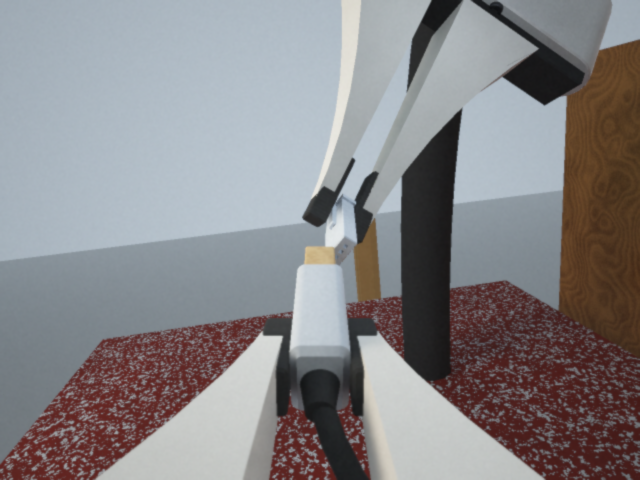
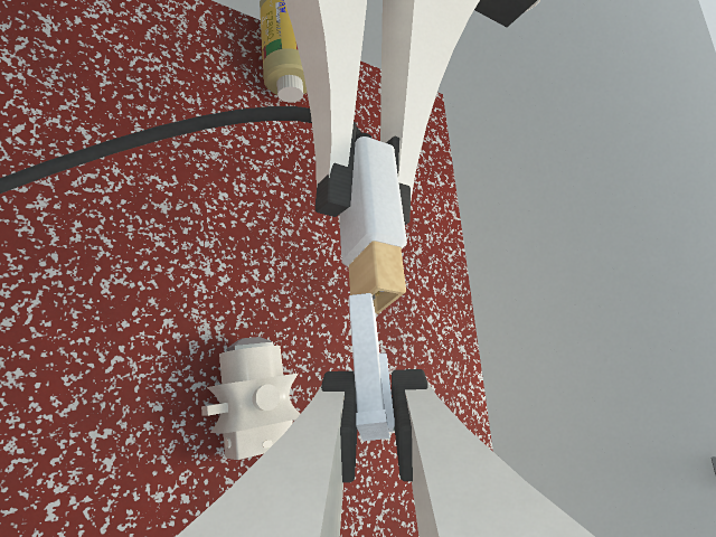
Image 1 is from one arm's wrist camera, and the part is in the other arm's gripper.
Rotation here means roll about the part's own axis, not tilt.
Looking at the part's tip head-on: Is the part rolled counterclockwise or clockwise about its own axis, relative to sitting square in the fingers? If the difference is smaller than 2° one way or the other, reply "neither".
clockwise

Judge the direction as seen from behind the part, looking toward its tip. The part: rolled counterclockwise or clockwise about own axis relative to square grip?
counterclockwise

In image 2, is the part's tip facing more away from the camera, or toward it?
away
